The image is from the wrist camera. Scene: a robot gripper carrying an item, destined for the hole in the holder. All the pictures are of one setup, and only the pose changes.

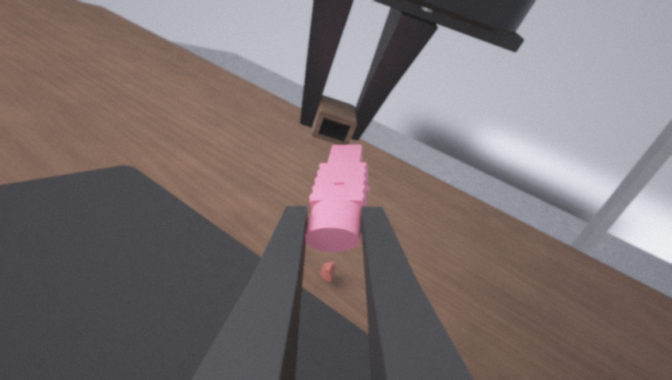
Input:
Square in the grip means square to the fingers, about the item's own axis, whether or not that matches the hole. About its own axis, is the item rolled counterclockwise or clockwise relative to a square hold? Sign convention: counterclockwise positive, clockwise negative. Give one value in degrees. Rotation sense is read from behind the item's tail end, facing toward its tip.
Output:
5

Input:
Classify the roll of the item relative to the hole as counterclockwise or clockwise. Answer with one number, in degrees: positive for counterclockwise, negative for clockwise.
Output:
24

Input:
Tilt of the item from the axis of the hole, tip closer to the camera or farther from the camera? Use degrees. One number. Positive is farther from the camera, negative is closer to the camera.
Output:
3

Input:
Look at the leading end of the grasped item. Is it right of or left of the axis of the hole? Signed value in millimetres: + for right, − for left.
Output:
6.2

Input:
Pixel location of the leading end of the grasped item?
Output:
(347, 153)

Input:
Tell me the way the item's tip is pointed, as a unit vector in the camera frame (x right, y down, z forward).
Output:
[0.12, -0.55, 0.83]

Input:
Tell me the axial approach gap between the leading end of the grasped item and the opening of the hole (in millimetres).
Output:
12.2

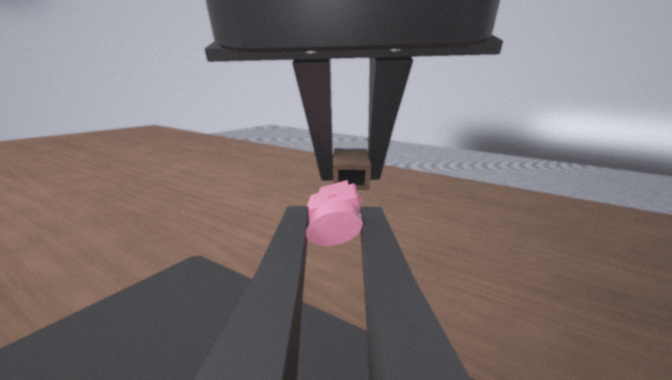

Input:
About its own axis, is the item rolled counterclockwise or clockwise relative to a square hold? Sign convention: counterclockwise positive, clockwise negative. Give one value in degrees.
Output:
16

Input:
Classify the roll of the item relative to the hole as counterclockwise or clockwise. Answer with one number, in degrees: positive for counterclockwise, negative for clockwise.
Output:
16

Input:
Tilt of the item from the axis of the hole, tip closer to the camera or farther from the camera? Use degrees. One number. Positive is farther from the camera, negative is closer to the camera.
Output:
19

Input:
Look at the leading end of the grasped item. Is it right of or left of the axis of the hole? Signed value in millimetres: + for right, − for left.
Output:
-8.2

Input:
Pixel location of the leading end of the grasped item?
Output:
(336, 192)

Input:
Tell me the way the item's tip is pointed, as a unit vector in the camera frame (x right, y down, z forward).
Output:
[0.02, -0.18, 0.98]

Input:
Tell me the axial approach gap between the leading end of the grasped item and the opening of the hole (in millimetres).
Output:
9.6

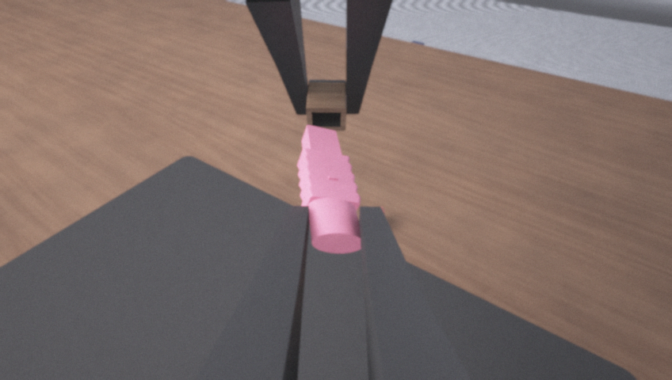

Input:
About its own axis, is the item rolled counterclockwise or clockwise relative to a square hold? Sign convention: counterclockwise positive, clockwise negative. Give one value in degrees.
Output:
-19

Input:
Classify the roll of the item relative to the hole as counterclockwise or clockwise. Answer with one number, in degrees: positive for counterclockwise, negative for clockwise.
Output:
-20

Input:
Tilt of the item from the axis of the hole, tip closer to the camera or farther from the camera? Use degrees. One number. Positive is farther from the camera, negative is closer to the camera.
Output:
8

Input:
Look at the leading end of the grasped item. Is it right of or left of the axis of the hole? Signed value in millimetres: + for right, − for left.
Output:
-3.4

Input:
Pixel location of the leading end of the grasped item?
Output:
(318, 135)

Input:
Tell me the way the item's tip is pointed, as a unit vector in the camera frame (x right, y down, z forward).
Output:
[-0.13, -0.69, 0.71]

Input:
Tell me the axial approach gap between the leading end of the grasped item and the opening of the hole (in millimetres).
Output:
13.5

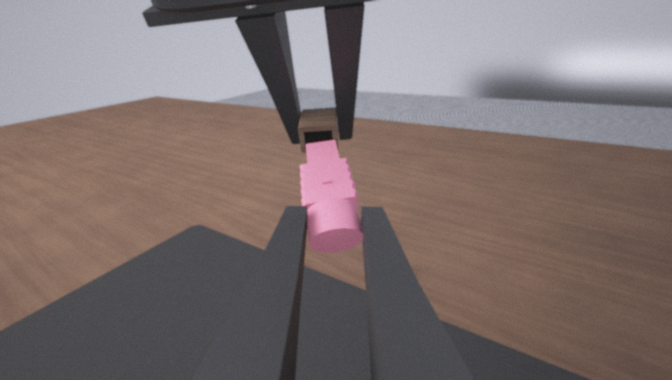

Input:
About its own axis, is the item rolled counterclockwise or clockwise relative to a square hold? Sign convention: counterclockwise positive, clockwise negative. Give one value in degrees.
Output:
6

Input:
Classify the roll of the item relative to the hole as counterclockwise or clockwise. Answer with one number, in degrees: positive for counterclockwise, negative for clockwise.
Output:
2

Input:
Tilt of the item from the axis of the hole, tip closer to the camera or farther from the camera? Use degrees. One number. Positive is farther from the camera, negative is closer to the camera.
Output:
1

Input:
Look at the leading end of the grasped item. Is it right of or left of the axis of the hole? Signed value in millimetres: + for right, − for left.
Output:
1.8

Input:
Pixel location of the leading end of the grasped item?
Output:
(321, 149)

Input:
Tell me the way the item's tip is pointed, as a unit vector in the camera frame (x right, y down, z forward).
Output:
[-0.10, -0.58, 0.81]

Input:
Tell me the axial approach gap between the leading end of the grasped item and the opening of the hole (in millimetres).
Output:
10.8

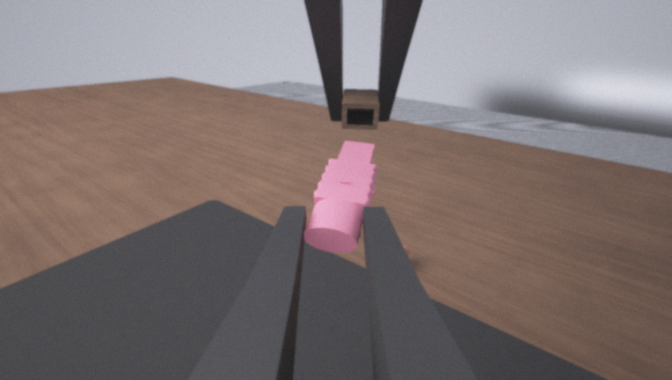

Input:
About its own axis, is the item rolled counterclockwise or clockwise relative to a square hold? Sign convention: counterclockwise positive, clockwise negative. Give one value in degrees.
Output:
-1

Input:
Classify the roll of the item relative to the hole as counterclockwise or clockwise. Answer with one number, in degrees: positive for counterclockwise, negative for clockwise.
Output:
-1

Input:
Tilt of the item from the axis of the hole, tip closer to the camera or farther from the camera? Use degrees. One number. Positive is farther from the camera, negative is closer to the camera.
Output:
1

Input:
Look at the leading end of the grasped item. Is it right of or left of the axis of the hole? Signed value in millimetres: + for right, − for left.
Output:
-0.6

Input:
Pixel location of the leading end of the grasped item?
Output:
(359, 150)

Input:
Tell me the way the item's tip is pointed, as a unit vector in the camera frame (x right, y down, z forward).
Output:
[0.22, -0.57, 0.79]

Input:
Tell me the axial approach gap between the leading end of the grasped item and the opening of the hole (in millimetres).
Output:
26.9

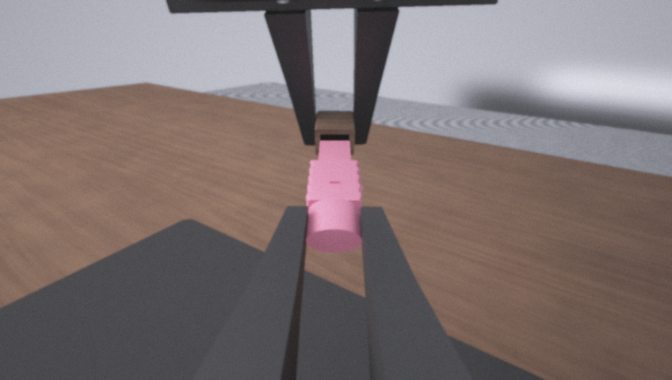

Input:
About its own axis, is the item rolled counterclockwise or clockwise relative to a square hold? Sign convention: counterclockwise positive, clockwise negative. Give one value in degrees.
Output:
0

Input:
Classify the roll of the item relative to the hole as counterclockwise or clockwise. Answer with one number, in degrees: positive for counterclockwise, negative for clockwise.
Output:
0

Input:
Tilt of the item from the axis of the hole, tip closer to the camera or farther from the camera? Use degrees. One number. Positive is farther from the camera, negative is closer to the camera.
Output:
0

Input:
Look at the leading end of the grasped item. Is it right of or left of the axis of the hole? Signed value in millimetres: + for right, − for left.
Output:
0.0

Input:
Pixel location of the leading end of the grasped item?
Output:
(334, 148)

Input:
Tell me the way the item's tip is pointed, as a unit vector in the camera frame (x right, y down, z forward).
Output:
[0.01, -0.59, 0.81]

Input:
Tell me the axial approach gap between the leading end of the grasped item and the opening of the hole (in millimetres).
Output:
6.1

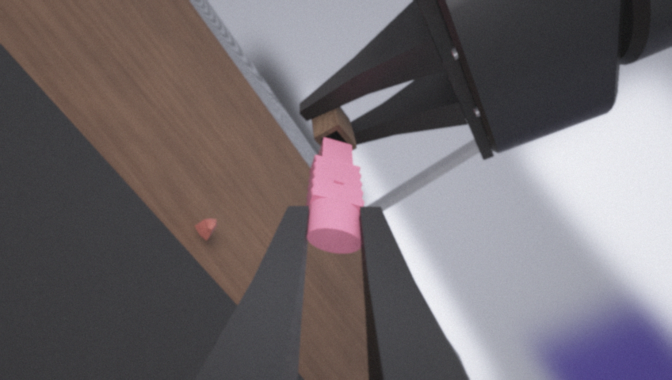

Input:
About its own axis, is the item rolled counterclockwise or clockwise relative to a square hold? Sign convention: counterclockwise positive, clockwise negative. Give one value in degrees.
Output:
-17

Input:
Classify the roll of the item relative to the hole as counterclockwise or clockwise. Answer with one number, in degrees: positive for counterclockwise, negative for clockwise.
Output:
41

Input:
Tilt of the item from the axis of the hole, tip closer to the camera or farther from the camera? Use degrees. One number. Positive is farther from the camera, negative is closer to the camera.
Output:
15

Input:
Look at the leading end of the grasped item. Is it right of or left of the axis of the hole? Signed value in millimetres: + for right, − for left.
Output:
-1.0

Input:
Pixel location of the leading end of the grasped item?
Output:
(335, 148)

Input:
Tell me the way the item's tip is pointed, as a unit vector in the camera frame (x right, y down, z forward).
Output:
[0.01, -0.59, 0.81]

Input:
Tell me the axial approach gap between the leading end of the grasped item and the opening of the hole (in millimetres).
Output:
6.3

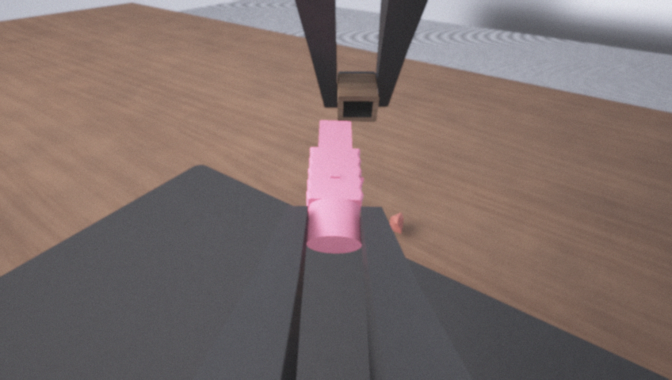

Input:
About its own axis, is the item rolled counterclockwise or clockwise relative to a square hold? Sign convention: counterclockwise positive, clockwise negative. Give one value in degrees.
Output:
-2

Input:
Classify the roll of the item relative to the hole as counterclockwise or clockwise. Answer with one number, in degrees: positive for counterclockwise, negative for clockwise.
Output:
-2

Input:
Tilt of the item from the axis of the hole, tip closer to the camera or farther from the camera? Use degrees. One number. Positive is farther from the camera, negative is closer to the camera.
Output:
0

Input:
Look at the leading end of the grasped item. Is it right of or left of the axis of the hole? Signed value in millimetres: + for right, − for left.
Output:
-10.9

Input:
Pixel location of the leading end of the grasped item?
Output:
(335, 128)

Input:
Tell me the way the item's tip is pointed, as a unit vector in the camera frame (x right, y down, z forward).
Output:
[0.01, -0.75, 0.66]

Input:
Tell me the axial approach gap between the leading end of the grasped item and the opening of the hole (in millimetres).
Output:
13.6
